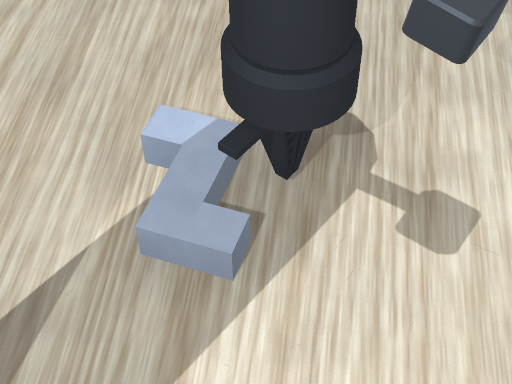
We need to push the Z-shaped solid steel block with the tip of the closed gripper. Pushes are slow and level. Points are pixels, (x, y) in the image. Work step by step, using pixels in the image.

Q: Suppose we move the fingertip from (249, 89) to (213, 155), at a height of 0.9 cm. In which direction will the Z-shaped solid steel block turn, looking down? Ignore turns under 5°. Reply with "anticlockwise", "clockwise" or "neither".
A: Center of mass: (193, 186)
The line of the push goes through the center of mass.
That leaves almost no lever to turn it.
Answer: neither
